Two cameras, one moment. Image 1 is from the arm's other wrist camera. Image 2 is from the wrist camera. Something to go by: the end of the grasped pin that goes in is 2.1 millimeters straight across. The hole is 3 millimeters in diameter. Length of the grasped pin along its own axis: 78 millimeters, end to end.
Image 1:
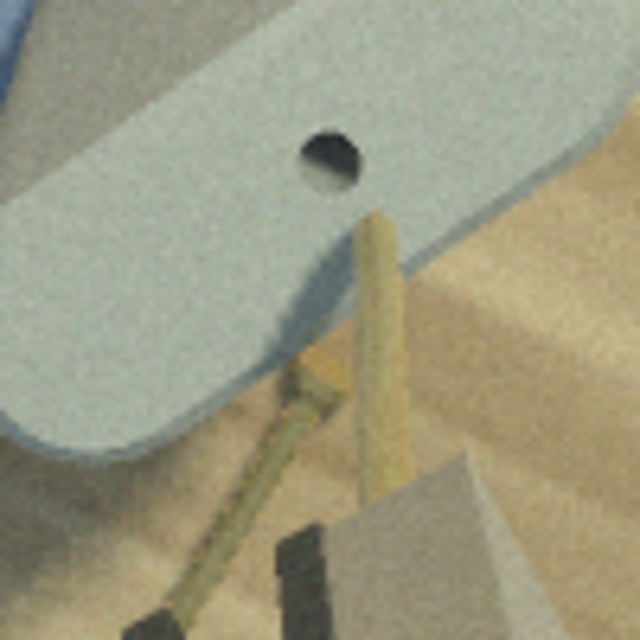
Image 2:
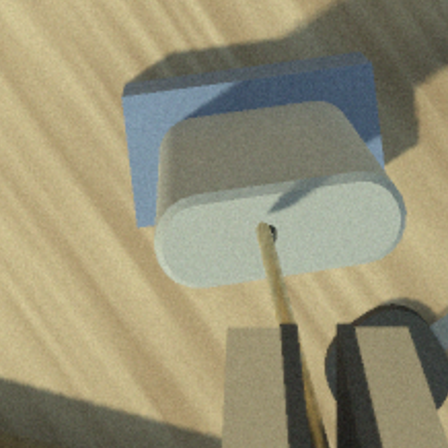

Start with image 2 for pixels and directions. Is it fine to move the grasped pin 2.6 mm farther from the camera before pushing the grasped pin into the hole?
Yes. It's already straight, so go ahead.
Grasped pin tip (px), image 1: (375, 209)
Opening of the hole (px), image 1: (329, 163)
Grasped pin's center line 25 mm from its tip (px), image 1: (384, 464)
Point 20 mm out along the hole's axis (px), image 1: (329, 348)
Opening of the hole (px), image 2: (267, 234)
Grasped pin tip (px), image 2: (261, 222)
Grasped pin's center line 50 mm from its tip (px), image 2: (308, 410)
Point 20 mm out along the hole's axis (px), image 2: (282, 292)
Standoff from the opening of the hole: 1.5 mm
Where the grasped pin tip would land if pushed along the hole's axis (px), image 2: (260, 218)
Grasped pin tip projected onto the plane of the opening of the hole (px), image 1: (374, 197)
